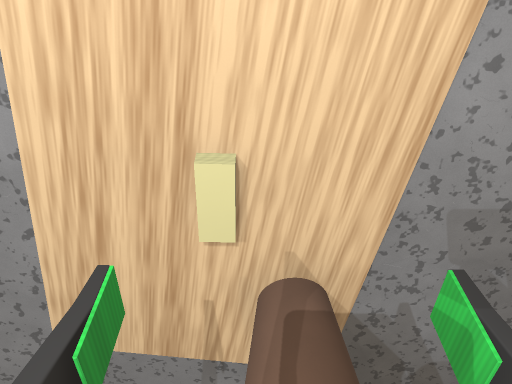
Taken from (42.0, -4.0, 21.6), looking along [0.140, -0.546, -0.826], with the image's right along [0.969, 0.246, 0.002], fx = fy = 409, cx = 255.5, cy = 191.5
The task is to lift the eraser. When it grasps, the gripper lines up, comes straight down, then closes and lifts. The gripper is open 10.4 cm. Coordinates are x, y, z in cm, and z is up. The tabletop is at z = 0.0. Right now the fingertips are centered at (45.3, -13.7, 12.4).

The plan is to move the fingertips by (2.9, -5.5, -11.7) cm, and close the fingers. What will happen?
A finger hits the eraser on the way in.

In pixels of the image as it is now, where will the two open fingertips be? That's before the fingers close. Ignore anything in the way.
(209, 216) and (370, 218)

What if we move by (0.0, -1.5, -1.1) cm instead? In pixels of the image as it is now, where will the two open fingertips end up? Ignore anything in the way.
(125, 293) and (407, 297)

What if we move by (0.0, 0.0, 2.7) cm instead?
(92, 366) and (475, 370)

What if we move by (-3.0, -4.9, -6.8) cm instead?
(91, 243) and (291, 246)

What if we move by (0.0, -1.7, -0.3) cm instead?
(119, 314) and (412, 317)

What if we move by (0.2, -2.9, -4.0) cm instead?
(143, 265) and (376, 268)

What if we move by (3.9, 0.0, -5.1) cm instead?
(240, 216) and (474, 220)

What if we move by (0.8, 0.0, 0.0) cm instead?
(145, 294) and (461, 298)

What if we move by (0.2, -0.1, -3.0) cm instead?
(146, 235) and (413, 238)
